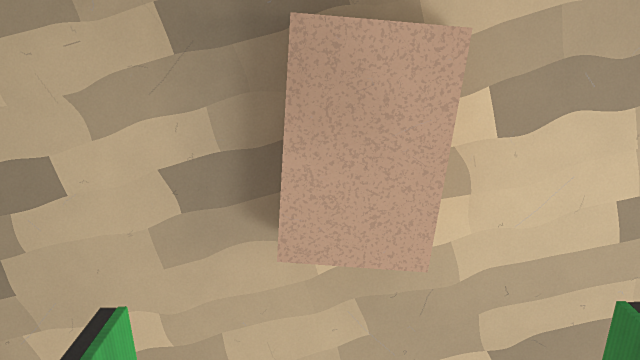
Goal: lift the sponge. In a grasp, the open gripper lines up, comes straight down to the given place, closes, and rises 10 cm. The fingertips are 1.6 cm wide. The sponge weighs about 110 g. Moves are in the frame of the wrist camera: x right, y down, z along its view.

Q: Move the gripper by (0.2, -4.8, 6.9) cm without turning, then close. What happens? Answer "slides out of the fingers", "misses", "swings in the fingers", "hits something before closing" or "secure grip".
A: secure grip

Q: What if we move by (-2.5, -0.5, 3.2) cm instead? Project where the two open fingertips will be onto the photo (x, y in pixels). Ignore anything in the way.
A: (94, 281) and (449, 277)

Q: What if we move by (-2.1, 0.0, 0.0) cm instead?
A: (36, 336) and (509, 331)

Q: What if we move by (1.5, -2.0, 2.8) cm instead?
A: (228, 228) and (595, 224)
